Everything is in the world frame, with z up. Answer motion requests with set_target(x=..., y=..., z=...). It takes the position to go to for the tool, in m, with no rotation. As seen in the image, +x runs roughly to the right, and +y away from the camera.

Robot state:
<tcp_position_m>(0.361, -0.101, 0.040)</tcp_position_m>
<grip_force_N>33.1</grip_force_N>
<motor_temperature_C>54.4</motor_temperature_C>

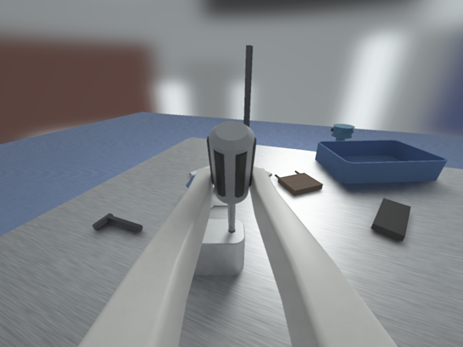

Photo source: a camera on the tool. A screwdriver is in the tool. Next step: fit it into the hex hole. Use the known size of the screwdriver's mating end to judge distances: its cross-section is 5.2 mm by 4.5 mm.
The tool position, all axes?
(0.361, -0.101, 0.040)
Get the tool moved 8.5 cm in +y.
set_target(x=0.361, y=-0.016, z=0.040)
